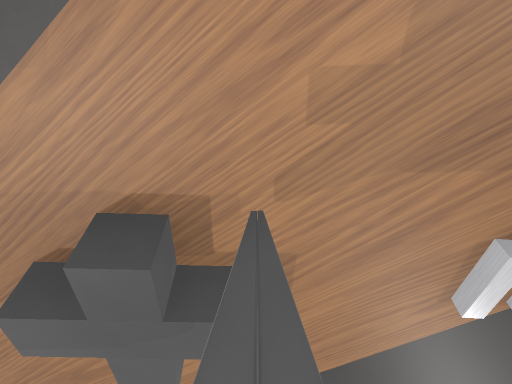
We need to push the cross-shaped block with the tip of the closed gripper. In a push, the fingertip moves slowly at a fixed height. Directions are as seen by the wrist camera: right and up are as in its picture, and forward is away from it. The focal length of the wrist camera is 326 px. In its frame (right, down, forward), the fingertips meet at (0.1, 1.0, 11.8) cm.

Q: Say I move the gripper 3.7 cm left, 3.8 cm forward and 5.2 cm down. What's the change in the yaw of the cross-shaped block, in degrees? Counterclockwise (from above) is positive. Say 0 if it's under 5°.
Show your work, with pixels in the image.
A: The push goes from (257, 220) to (180, 322).
In the image, it goes mostly down.
The center of mass is at (142, 310).
The push's line passes right of the center of mass.
Pushing down, right of the center of mass, turns it clockwise.
Answer: -30
